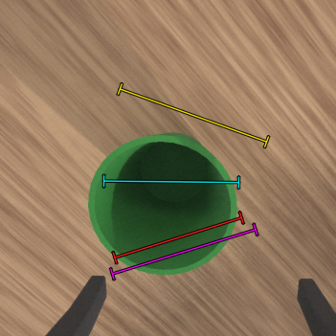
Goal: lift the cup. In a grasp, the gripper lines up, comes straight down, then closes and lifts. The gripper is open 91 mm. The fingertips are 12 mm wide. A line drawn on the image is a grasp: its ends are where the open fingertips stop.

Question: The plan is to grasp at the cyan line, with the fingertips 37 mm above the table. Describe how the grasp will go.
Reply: It's held firmly, and lifts cleanly.
